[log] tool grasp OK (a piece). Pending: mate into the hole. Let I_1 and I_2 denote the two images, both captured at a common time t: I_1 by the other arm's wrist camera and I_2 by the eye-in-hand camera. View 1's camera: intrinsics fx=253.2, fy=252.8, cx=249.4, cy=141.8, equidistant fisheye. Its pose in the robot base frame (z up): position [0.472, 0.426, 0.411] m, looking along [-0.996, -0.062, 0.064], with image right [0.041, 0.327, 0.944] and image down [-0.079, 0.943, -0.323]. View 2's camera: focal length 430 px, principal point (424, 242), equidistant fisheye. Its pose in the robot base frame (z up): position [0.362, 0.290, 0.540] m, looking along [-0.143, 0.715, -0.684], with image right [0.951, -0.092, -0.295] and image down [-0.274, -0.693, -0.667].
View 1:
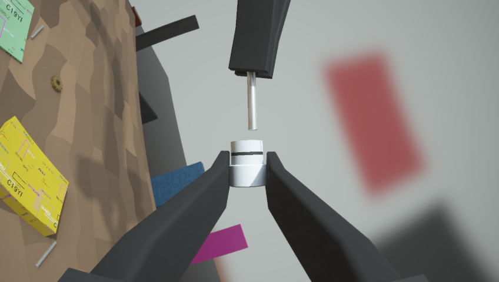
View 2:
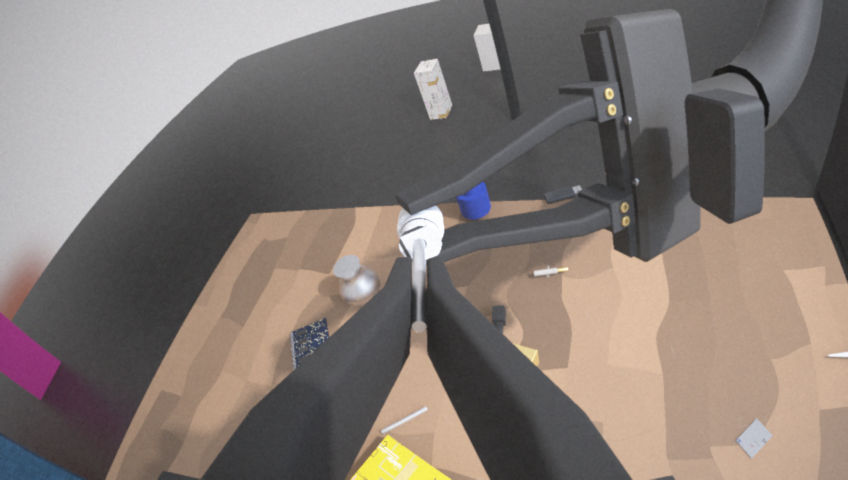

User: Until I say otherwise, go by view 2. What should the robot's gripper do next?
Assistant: Shift the piece 1 mm right and 4 mm away from the camera. Then slide it straight in.
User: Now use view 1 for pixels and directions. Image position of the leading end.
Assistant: (252, 130)
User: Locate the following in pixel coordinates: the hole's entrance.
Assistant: (246, 141)
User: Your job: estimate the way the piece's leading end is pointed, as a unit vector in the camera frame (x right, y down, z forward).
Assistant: [0.03, 1.00, -0.06]
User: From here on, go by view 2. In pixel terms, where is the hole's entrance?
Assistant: (420, 244)
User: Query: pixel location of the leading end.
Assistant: (418, 243)
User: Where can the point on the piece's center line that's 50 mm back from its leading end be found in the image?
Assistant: (419, 320)
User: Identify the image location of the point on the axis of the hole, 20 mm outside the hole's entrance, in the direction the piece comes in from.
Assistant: (420, 270)
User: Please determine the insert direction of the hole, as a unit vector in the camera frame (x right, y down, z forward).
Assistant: [0.00, -0.47, 0.88]
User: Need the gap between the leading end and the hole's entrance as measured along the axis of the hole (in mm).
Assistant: 6 mm
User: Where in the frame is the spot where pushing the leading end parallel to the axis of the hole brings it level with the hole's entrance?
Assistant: (419, 236)
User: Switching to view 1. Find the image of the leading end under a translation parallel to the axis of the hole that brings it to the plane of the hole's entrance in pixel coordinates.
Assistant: (253, 141)
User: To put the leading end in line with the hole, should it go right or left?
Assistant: Left
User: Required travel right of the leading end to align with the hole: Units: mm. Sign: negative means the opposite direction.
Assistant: -4
